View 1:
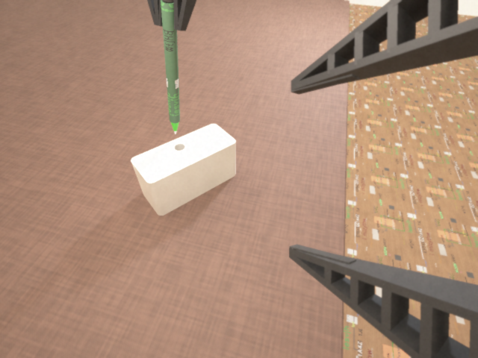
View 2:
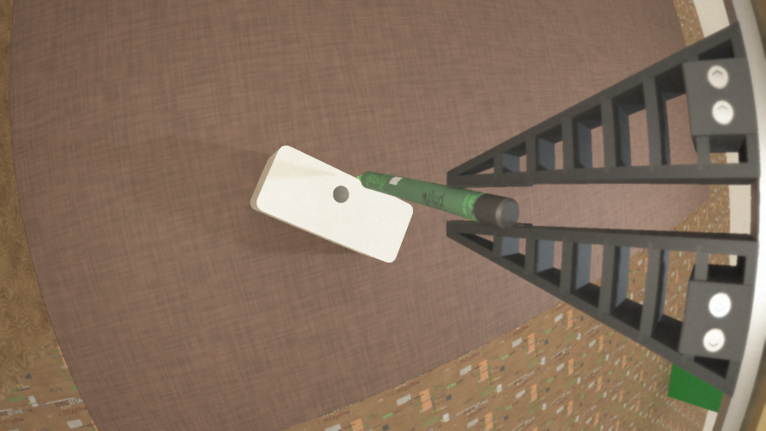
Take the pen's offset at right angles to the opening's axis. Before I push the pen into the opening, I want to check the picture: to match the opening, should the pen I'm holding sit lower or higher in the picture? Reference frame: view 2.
lower
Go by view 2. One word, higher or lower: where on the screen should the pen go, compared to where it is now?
lower
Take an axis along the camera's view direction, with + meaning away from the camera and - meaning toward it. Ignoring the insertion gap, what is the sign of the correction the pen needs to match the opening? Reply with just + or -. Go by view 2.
-
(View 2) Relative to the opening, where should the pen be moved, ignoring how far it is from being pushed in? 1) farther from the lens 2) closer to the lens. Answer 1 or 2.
2
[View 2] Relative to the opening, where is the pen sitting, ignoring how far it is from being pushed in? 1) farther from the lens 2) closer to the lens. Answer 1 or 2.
1
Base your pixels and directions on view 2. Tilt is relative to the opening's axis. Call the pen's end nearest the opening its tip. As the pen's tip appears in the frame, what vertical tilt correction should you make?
Tip tilted down
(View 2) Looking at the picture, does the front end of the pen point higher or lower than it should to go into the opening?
higher
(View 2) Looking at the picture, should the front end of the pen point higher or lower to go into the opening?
lower
